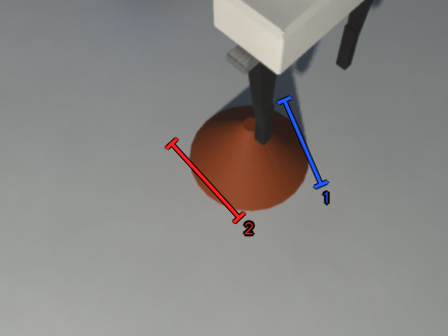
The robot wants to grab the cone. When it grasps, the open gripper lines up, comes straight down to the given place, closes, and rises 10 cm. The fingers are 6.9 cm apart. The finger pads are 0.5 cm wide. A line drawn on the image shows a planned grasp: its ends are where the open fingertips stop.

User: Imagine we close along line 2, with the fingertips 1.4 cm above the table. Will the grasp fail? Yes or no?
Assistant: Yes
